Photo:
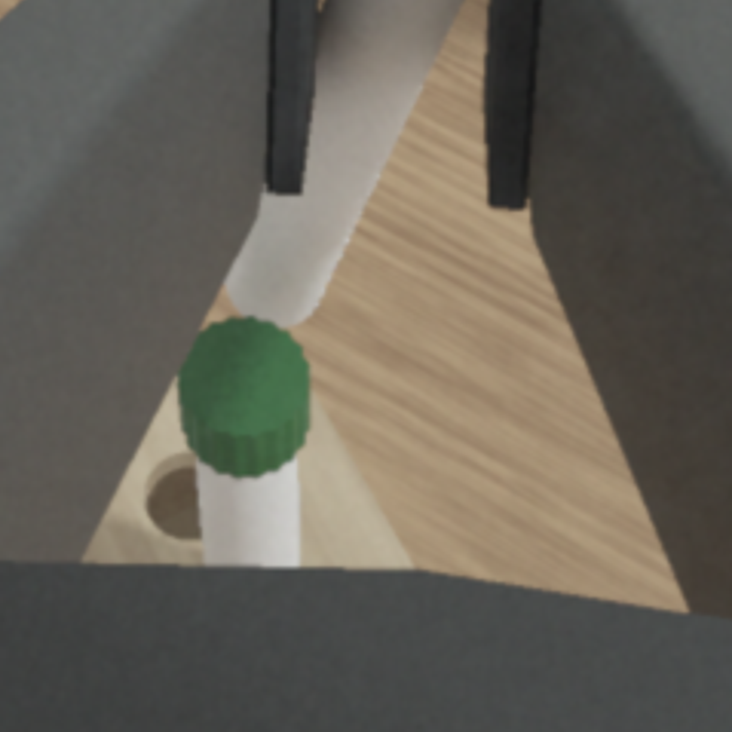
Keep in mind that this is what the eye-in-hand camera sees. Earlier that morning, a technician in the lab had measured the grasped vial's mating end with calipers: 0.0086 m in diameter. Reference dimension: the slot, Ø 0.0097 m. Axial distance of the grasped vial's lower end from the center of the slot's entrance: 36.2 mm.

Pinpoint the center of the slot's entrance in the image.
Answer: [191, 495]

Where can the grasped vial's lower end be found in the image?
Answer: [272, 285]

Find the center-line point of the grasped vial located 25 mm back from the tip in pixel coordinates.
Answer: [319, 172]

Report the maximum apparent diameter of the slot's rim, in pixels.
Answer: 96

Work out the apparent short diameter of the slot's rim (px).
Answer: 89

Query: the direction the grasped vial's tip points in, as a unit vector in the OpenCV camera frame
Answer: [-0.06, 0.50, 0.86]

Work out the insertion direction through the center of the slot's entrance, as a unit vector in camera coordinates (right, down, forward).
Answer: [0.09, 0.64, 0.76]

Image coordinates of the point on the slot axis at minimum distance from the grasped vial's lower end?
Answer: [175, 315]

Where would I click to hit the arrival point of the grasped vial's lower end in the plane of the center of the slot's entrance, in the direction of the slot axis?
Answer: [275, 468]

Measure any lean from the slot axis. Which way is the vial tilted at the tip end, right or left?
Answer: Left

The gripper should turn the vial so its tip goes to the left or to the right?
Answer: So the tip goes to the right.

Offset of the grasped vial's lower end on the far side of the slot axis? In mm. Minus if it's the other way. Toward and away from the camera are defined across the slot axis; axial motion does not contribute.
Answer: 2.6

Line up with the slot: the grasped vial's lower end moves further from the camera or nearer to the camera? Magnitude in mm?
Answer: 2.6 mm nearer

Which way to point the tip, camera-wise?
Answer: Toward the camera.

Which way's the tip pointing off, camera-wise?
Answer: Away from the camera.
